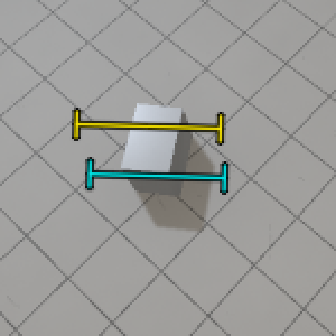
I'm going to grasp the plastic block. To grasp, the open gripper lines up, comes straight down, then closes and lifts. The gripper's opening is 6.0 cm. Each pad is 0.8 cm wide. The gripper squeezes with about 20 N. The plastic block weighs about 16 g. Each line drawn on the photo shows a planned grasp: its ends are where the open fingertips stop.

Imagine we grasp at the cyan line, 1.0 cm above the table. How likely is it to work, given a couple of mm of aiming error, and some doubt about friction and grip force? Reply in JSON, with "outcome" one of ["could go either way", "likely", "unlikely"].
{"outcome": "likely"}
